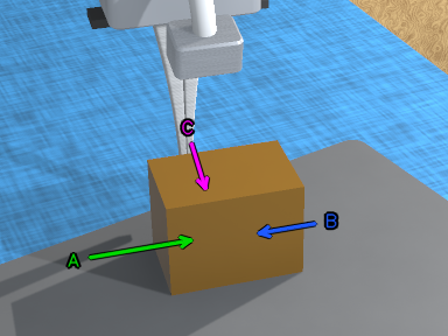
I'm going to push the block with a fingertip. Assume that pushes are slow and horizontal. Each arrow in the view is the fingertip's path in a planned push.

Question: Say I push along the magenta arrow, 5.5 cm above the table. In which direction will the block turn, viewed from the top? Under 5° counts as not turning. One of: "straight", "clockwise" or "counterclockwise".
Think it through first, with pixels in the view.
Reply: The push goes from (191, 143) to (205, 188).
In the view, it goes mostly down.
The center of mass is at (225, 216). Projected to the push's height, it's at (224, 189).
The push's line passes left of the center of mass.
Pushing down, left of the center of mass, turns it counterclockwise.
Answer: counterclockwise
